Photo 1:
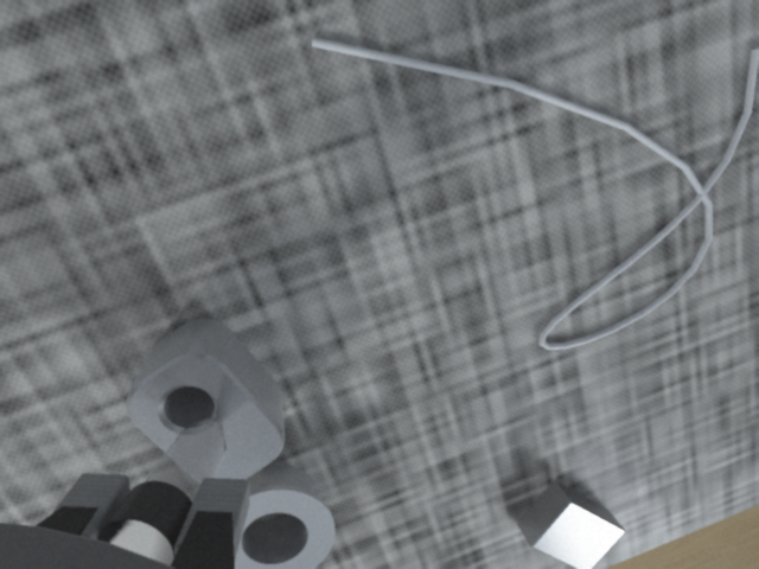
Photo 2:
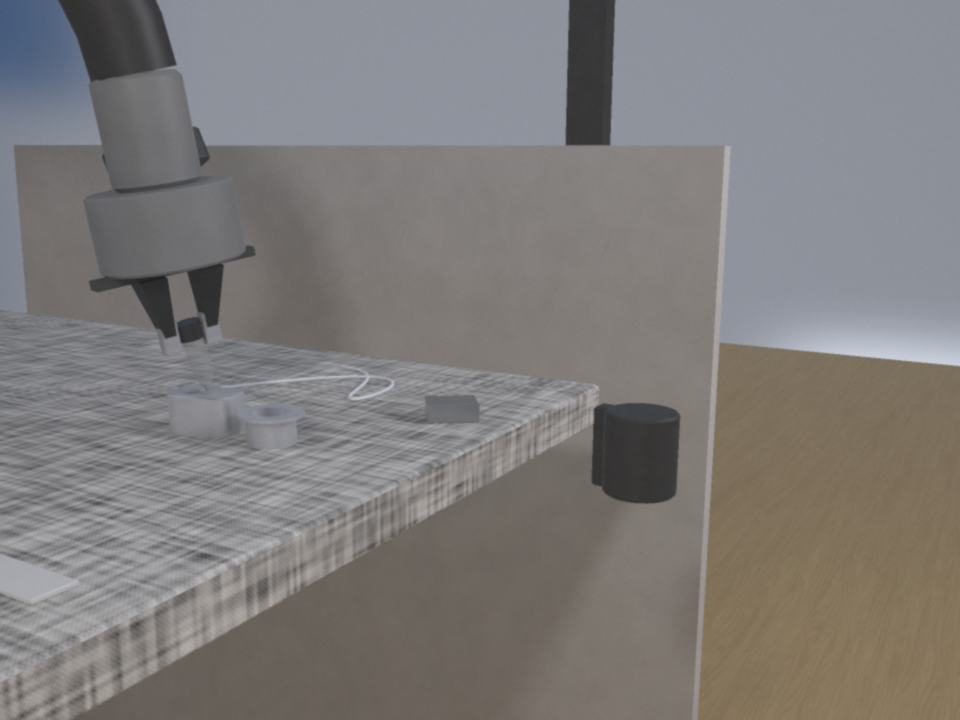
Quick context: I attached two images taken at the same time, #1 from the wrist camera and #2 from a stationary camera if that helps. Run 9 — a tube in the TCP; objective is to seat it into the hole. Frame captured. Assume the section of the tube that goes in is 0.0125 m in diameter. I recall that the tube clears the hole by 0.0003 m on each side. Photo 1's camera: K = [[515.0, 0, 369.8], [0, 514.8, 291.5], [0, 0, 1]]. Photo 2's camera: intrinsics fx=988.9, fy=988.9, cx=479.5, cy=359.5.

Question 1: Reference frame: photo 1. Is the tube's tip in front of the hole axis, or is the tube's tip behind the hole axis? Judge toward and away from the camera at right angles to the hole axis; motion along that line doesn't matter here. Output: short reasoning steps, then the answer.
Photo 1: tip at [217, 420], hole at [188, 410]
Photo 2: tip at [208, 389], hole at [194, 391]
Let g be the gap along the axis, d the offset away from photo 1's camera, and s the offset to the right in photo 1
s ≈ 8.0 mm
In photo 1 it looks 1.4 mm out along the axis: 0.54 g + 0.84 d - 0.04 s = 1.4
In photo 2 it looks 0.5 mm out along the axis: 0.98 g - 0.22 d + 0.04 s = 0.5
Solving: g = 0.6 mm, d = 1.7 mm
Answer: behind
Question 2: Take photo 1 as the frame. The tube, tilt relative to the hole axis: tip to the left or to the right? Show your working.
Tip at [217, 420]
30 mm back along its center line: [168, 498]
If it were straight, that would be at [206, 498]
The difference has a component of 37.0 px to the left
At about 4.8 px/mm, that's 37.0 / 4.8 = 7.7 mm
Its tail end leans asin(7.7 / 30) = 15° that way, so its tip points to the right
Answer: right
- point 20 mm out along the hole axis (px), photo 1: [176, 457]
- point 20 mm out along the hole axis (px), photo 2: [193, 358]
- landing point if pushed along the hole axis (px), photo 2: [208, 390]
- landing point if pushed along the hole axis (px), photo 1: [218, 419]
